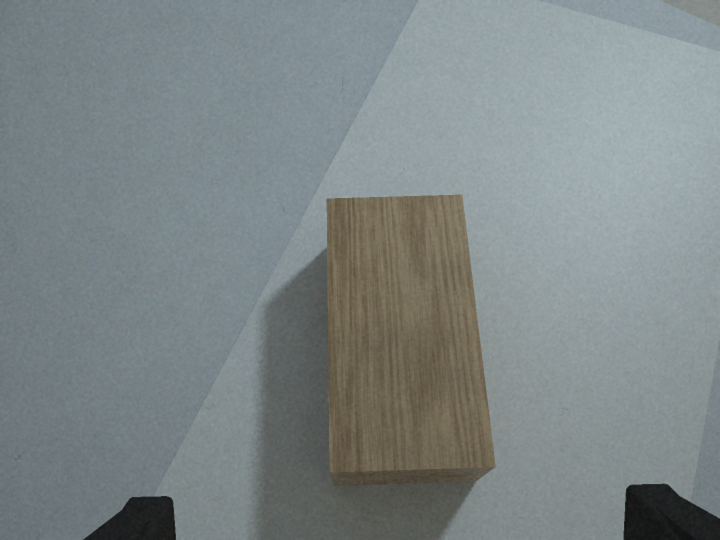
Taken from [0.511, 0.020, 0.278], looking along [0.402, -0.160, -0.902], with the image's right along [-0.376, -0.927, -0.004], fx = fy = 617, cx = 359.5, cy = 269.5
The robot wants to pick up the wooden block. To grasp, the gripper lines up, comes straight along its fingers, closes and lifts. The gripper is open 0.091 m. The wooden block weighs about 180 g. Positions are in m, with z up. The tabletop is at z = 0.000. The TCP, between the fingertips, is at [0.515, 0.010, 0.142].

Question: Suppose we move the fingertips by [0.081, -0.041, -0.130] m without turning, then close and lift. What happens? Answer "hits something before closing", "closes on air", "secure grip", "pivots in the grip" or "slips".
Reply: secure grip

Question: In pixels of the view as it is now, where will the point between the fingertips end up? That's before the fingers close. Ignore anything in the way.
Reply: [395, 329]
